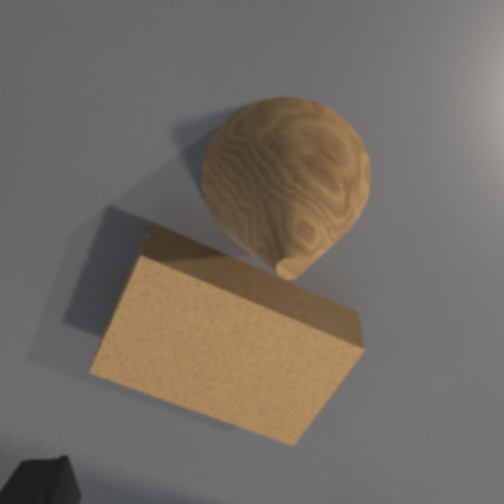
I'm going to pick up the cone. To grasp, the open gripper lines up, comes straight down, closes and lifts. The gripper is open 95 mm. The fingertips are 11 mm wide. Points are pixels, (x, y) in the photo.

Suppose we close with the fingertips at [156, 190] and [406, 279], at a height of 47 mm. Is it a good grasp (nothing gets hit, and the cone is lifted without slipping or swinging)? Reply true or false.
true
